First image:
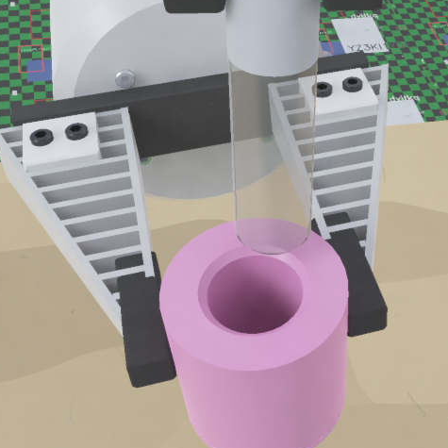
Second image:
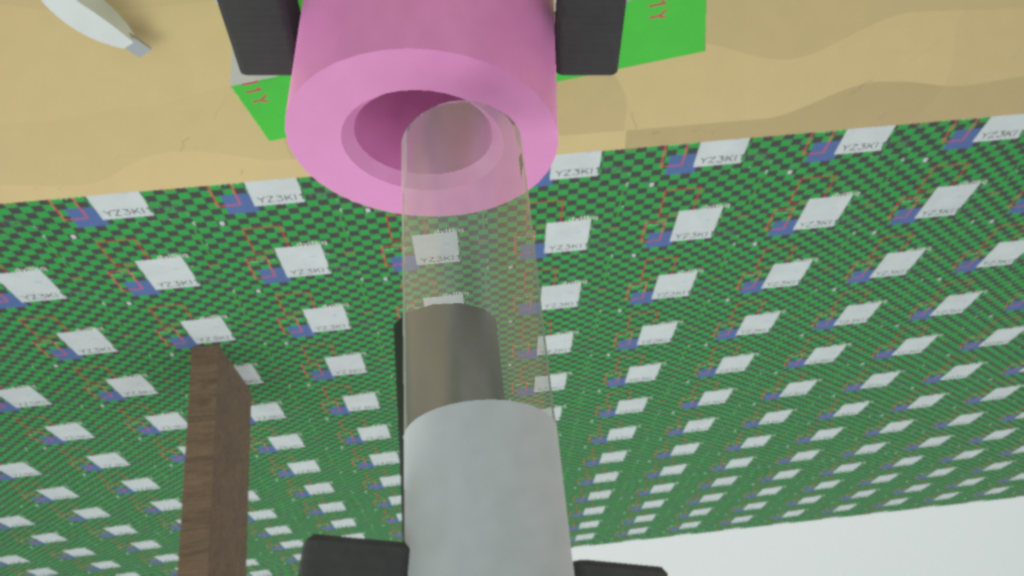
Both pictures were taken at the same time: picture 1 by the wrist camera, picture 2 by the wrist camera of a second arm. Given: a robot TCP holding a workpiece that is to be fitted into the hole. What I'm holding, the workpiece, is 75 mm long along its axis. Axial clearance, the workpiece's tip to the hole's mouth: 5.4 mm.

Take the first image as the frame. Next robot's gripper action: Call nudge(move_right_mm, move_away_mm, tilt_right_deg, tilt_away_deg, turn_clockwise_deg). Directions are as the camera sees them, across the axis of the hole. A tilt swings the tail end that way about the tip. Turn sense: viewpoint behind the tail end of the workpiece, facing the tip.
nudge(-4.3, -8.4, -4, -8, 0)
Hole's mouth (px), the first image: [254, 288]
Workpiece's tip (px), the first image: [273, 231]
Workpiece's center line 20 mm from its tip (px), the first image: [273, 142]
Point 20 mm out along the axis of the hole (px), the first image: [246, 215]
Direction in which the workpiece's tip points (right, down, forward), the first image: [-0.07, 0.76, 0.64]
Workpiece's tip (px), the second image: [461, 141]
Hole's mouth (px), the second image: [423, 143]
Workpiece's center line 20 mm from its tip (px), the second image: [470, 282]
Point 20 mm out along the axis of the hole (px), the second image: [414, 284]
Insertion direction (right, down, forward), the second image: [0.00, -0.88, 0.47]
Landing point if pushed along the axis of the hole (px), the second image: [462, 103]
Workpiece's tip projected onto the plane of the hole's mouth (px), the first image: [274, 249]
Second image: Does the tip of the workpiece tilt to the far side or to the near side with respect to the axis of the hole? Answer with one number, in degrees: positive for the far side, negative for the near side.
7.5
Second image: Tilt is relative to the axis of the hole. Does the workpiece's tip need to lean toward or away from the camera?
It needs to lean toward the camera.
